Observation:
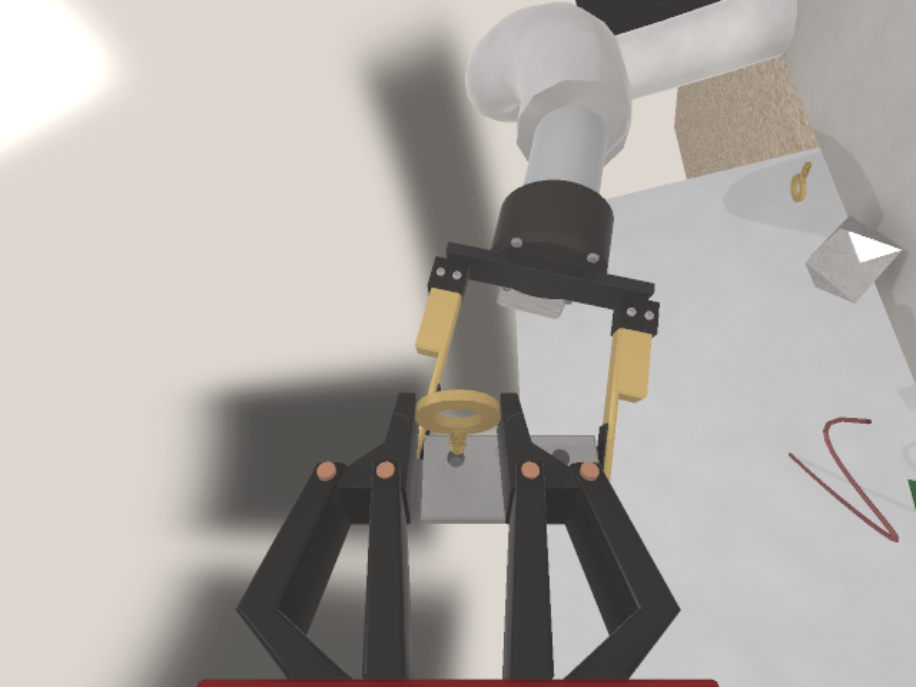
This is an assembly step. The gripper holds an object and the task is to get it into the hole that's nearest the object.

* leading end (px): [457, 447]
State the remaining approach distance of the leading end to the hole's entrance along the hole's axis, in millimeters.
Hard to tell when looking along the axis: probably 0 to 13 mm. A look from the side would help.
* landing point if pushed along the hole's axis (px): [457, 451]
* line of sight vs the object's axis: 20 degrees
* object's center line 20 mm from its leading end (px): [457, 426]
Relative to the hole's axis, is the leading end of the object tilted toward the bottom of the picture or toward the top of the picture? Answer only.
down
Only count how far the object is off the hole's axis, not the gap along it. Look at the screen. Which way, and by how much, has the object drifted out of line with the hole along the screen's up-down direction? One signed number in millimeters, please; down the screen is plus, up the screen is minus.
-2.5 mm
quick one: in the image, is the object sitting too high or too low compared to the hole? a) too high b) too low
a
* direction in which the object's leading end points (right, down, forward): [0.00, 0.56, 0.83]
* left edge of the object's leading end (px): [450, 447]
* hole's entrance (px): [455, 458]
